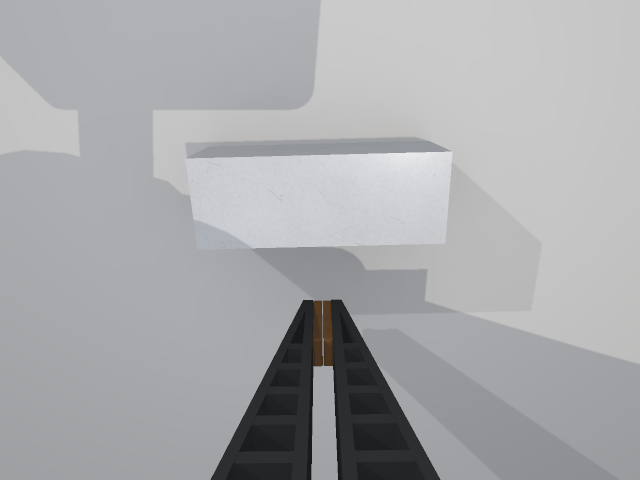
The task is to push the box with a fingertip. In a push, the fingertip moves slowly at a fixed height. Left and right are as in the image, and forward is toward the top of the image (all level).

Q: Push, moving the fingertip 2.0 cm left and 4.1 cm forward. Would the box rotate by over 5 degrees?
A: Yes.

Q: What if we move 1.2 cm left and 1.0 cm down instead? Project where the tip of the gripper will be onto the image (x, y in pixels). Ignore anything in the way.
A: (284, 295)
